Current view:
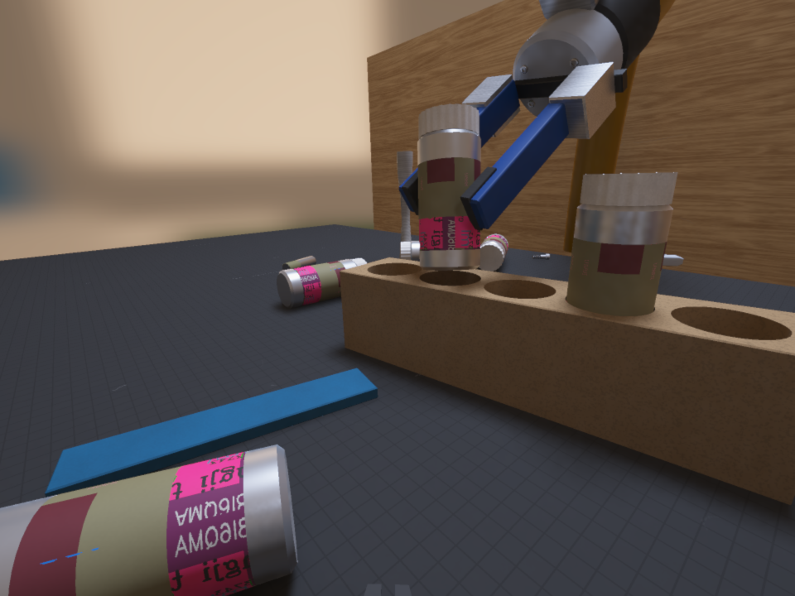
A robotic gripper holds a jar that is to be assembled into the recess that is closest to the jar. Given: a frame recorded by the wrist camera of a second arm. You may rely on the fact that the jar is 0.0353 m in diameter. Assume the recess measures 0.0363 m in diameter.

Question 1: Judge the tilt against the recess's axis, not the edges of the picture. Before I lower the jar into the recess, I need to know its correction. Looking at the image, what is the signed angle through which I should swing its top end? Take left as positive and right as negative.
-2°
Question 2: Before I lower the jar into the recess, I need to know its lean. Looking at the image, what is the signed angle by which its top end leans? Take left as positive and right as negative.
2°
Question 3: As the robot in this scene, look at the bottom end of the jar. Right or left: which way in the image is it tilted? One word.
right
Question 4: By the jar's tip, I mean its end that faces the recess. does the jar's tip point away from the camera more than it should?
no
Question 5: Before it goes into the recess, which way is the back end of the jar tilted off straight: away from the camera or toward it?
The back end is tilted 10° away from the camera.
